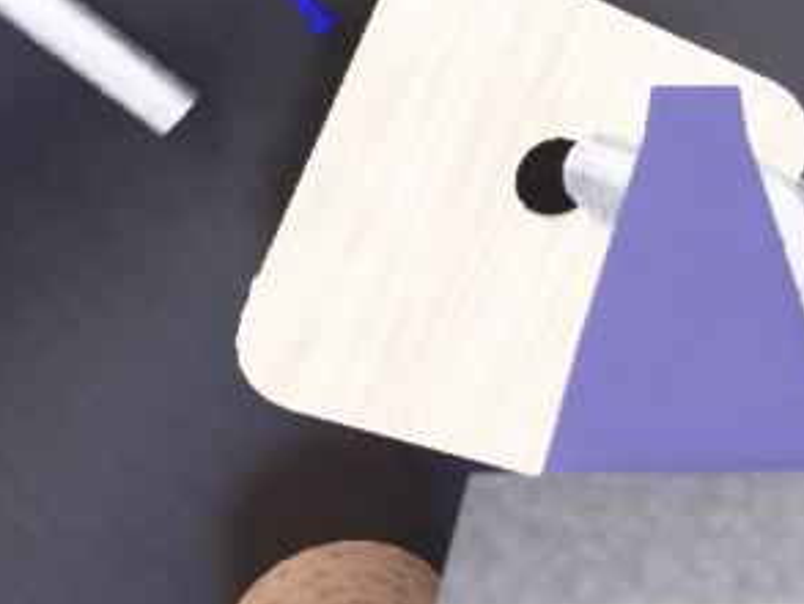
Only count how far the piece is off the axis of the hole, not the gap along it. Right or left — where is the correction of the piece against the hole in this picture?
Left
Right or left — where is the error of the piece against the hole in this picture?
Right
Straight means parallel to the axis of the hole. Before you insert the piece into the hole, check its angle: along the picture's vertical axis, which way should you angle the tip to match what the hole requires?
Up
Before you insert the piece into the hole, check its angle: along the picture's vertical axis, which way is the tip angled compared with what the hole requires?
Down
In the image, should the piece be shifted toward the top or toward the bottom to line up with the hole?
Toward the bottom
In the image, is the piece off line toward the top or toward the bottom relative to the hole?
Toward the top
